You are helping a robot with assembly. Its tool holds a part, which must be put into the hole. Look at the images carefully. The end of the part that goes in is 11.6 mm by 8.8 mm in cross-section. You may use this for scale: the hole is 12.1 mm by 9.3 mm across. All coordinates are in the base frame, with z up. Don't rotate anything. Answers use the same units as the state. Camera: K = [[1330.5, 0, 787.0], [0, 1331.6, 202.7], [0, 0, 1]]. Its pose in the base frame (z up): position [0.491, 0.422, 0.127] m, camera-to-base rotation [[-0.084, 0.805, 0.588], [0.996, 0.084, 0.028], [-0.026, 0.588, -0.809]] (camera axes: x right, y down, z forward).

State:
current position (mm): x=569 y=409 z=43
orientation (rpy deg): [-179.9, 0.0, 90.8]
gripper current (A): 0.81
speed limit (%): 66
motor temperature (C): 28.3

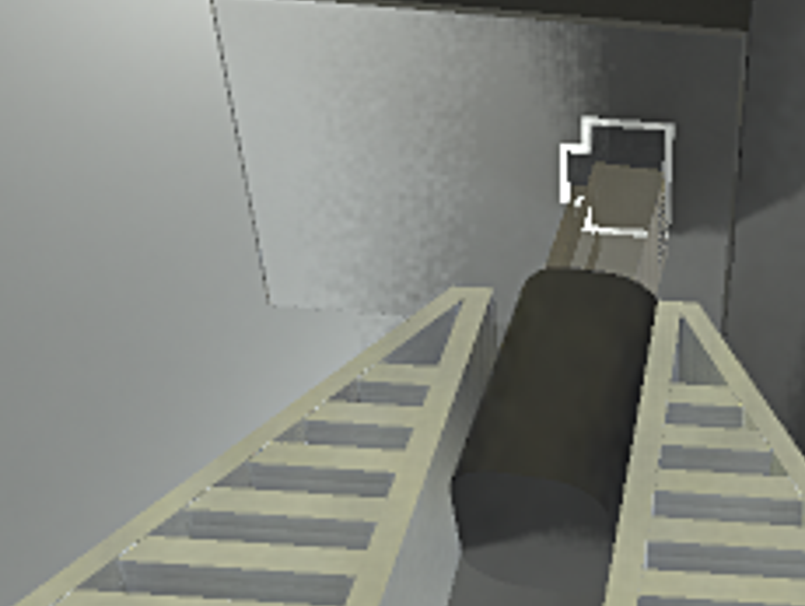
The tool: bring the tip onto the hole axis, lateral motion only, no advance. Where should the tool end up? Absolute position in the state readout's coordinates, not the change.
x=568 y=408 z=43
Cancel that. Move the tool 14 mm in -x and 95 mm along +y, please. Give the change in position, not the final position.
x=-14 y=95 z=0
